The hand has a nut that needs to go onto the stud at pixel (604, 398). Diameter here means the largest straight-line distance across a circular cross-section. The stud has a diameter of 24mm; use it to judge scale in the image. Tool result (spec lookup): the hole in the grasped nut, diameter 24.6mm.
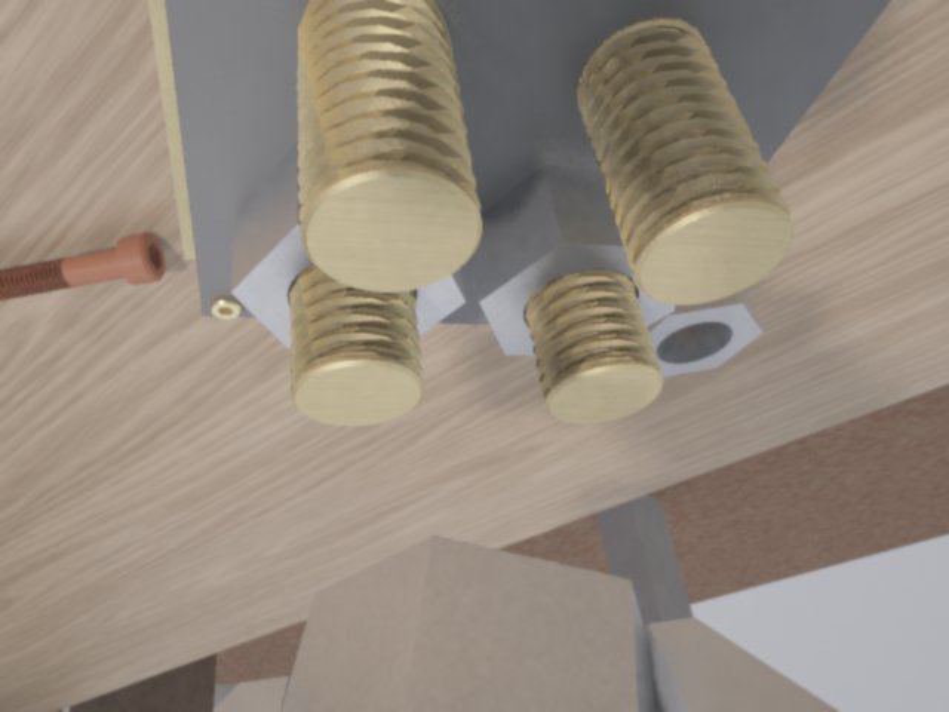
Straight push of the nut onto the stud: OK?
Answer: Not yet. Swing the nut's tail end 11° right and 16° away from the camera, pivoting on its leading end. Shift the nut 24.4 mm right and 31.3 mm away from the camera. Then guide it straight on.
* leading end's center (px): (488, 627)
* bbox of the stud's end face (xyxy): [549, 369, 660, 423]
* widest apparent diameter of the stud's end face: 114 px
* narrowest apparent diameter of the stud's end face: 49 px
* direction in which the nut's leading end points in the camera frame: [0.11, -0.70, 0.70]
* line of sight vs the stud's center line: 64°
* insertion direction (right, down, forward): [-0.13, -0.84, 0.52]
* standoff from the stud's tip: 43.6 mm
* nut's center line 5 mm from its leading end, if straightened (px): (494, 669)
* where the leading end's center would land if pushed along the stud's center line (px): (449, 340)
